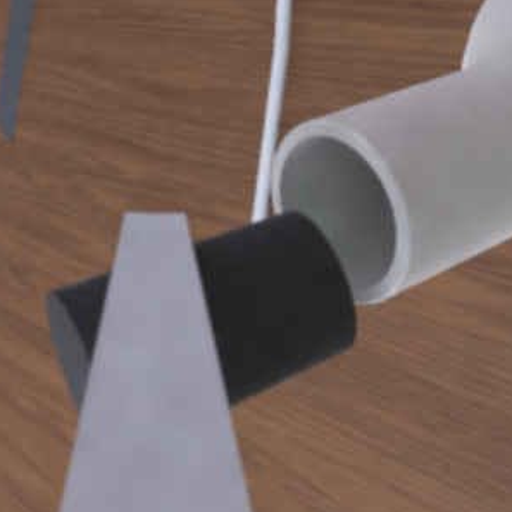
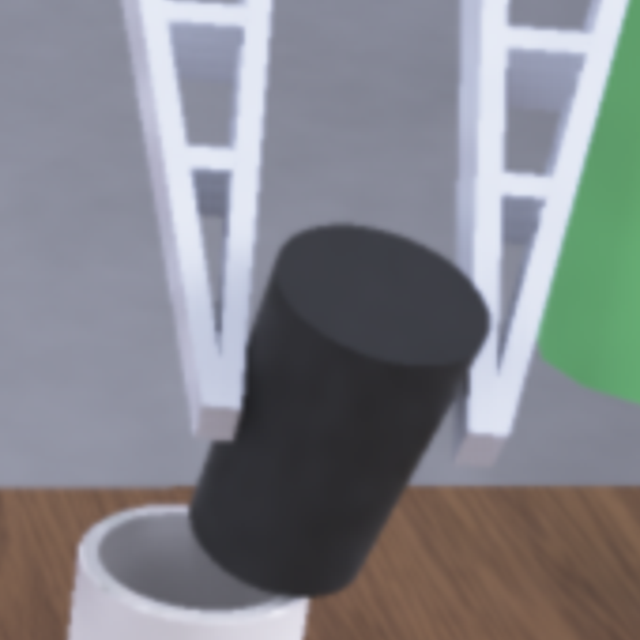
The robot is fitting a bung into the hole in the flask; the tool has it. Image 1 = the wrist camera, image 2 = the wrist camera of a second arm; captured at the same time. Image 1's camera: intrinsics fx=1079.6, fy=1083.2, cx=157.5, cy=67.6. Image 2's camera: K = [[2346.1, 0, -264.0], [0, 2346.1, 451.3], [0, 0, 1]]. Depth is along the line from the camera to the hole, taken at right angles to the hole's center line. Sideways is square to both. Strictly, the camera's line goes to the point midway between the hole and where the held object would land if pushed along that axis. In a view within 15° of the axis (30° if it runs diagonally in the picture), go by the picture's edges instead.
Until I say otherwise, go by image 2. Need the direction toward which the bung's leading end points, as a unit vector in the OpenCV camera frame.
[-0.16, 0.73, 0.67]

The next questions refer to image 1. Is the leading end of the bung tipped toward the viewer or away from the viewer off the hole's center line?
toward

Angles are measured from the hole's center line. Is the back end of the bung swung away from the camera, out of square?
Yes

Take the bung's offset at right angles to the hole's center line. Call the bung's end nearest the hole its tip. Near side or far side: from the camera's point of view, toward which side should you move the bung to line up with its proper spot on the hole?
Near side

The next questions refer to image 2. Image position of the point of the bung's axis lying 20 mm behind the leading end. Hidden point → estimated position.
(334, 400)

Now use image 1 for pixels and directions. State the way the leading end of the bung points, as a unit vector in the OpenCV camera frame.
[0.90, -0.29, 0.32]

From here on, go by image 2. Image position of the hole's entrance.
(194, 560)

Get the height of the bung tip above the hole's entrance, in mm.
4.0

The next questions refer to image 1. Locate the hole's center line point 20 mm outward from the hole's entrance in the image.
(223, 258)

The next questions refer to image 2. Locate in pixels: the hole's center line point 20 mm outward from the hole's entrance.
(217, 402)

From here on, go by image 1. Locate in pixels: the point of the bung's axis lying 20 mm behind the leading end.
(184, 334)

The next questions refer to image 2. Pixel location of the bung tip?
(276, 533)

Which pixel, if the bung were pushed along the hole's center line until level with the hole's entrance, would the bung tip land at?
(271, 563)

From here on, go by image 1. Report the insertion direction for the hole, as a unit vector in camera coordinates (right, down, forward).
[0.79, -0.21, 0.57]

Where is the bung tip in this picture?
(315, 280)

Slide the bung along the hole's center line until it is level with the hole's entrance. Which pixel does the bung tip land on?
(335, 270)

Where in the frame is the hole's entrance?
(334, 213)
